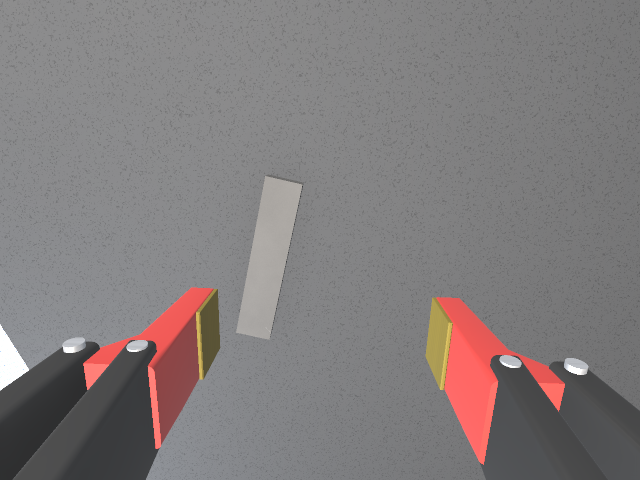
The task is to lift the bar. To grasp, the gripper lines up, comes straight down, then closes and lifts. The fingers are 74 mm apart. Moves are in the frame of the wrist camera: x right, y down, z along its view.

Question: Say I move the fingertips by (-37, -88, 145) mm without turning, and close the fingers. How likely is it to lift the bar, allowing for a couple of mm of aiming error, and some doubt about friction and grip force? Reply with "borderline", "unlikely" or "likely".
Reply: unlikely
